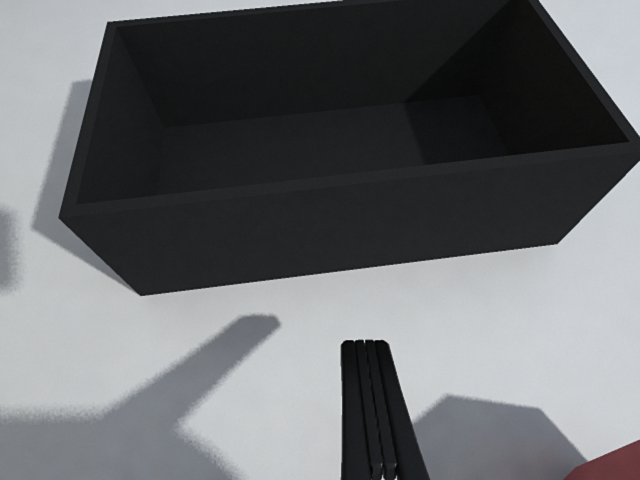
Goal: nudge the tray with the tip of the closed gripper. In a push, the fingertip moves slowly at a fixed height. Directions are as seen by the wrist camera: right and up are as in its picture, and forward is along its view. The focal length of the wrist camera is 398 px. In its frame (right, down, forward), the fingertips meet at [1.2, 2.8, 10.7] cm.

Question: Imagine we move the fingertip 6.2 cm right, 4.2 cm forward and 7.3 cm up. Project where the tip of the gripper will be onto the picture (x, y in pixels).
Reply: [516, 120]

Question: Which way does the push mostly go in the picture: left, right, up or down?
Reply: up

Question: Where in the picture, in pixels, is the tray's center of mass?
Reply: [337, 148]

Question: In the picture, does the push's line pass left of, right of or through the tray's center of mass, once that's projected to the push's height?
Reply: Right of it

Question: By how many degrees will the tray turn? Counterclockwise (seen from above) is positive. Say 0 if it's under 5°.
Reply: 20

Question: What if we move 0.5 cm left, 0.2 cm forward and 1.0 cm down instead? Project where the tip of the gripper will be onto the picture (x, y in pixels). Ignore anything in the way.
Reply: [345, 380]

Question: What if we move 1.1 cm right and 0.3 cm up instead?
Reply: [403, 333]

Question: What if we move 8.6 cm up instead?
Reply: [364, 25]
